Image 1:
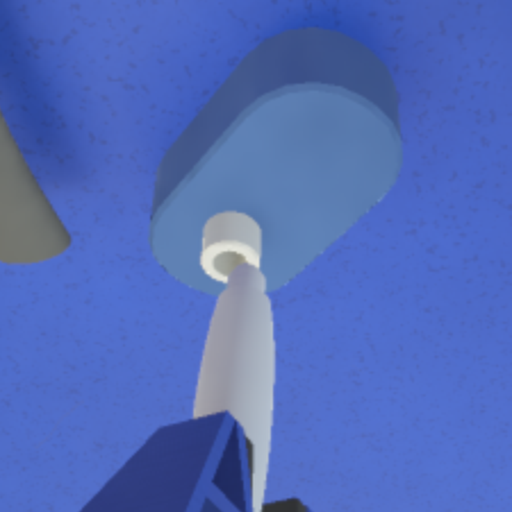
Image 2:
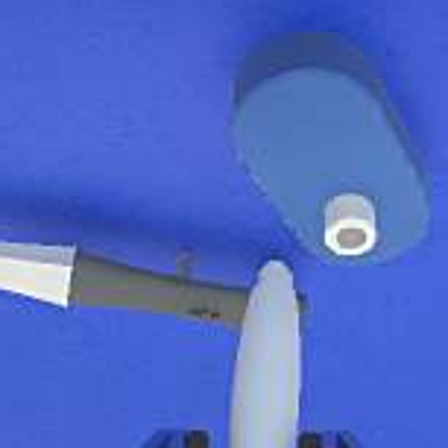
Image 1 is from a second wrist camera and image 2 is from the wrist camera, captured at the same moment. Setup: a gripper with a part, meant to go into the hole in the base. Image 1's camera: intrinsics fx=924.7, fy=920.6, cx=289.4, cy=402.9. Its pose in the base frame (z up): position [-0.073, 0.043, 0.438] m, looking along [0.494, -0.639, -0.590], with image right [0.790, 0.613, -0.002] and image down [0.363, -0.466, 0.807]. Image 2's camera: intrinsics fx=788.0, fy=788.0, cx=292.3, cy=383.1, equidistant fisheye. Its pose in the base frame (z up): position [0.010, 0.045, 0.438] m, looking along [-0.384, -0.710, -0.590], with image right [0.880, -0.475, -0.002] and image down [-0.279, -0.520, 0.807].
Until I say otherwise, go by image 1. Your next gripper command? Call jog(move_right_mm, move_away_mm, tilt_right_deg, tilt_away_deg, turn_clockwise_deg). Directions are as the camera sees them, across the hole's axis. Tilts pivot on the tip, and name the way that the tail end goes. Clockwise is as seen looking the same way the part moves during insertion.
jog(-2.2, 14.4, 2, 1, 0)
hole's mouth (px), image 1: (230, 264)
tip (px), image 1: (247, 272)
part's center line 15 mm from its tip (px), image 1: (237, 369)
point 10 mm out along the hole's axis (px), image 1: (227, 317)
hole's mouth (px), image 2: (350, 238)
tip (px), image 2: (275, 268)
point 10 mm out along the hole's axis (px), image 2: (353, 283)
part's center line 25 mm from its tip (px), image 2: (263, 421)
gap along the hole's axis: 15.4 mm
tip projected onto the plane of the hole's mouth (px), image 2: (277, 196)
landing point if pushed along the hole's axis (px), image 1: (250, 185)
